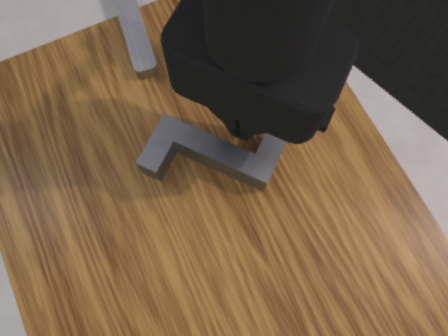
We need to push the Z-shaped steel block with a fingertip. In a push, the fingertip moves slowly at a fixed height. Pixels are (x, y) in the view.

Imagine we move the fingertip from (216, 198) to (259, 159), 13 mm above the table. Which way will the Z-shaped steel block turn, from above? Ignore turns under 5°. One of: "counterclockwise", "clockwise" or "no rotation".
counterclockwise
